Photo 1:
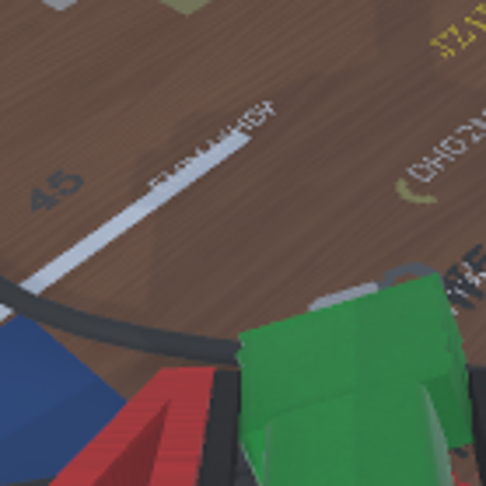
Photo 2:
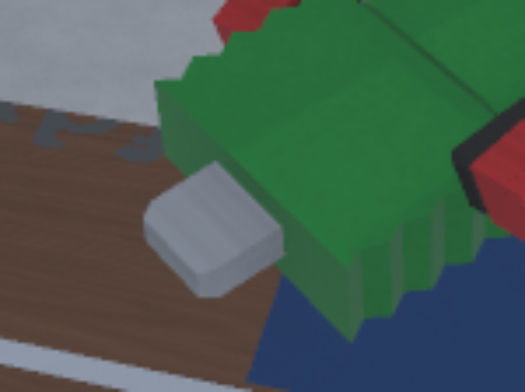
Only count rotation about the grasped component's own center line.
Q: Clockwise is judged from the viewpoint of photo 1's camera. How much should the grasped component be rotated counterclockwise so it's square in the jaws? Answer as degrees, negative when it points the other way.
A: -19
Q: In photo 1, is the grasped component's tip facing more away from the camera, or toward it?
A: away
